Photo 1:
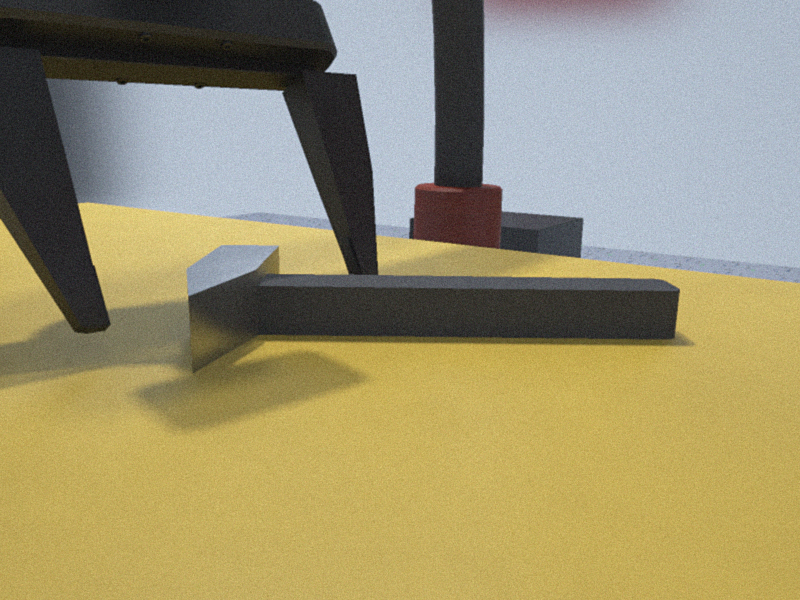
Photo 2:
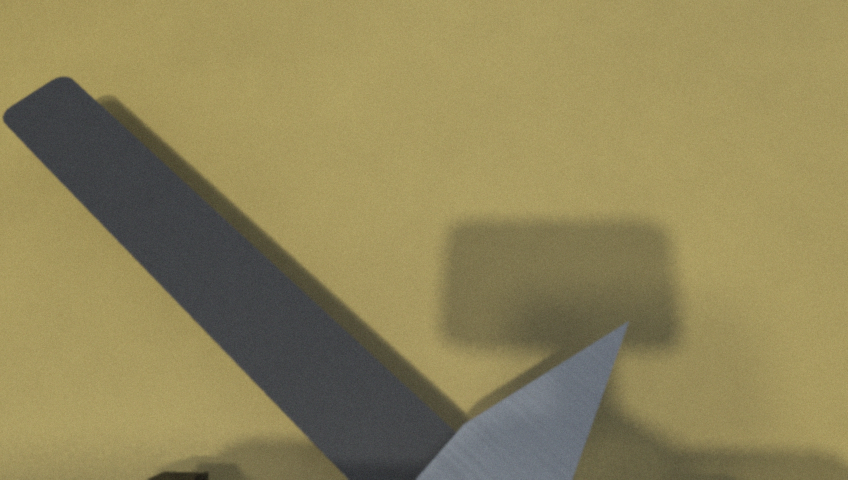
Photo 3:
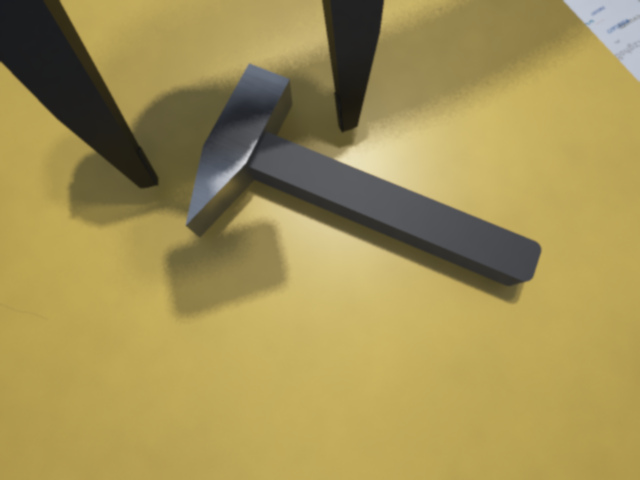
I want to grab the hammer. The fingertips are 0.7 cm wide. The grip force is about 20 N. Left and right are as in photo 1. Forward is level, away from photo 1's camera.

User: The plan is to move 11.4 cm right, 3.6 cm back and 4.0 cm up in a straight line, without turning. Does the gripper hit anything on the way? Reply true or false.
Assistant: true
